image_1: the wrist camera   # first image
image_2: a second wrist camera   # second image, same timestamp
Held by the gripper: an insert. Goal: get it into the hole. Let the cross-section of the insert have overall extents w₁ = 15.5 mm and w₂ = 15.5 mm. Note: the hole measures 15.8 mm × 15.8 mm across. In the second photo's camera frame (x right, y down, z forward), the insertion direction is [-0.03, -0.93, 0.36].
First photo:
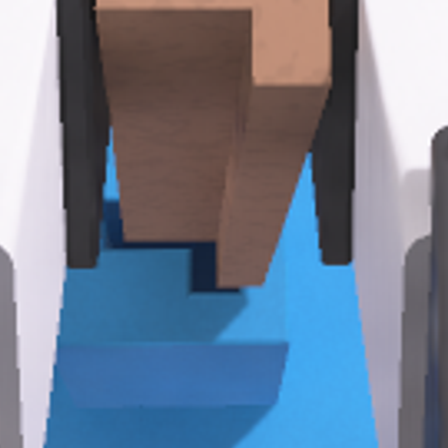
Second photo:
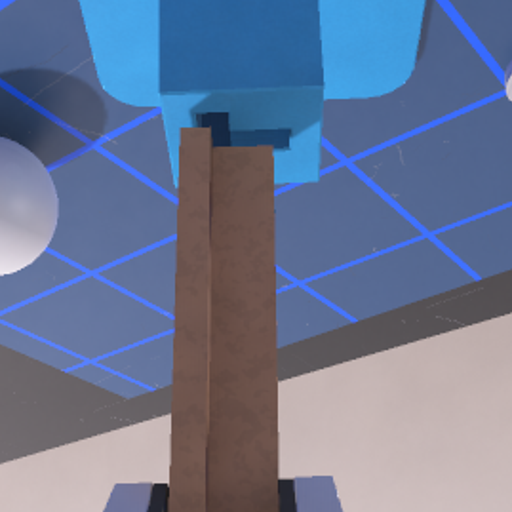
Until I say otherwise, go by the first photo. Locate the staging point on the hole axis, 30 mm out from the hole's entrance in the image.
(163, 154)
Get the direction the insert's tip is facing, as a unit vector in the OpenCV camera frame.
[-0.04, 0.41, 0.91]
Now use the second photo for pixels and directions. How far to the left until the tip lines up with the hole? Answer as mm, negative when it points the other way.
-2.8
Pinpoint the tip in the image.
(228, 156)
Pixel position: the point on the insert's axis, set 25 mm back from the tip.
(228, 279)
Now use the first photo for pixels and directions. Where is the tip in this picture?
(193, 216)
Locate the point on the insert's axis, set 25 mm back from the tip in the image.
(196, 172)
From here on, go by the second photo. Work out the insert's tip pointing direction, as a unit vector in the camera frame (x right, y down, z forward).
[-0.01, -0.91, 0.41]
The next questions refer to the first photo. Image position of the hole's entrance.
(169, 223)
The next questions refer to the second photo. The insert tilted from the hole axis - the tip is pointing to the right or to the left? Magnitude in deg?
Right, 1°
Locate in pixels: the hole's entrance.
(244, 141)
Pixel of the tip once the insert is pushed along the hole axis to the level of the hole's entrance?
(228, 142)
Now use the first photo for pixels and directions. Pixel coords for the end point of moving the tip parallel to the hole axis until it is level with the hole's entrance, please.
(193, 222)
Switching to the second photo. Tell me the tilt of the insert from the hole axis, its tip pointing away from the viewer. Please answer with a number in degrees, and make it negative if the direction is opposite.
+3
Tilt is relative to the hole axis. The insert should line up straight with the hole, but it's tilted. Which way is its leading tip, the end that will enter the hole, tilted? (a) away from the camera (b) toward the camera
a
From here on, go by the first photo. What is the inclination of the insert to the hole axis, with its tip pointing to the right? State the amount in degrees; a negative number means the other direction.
-1
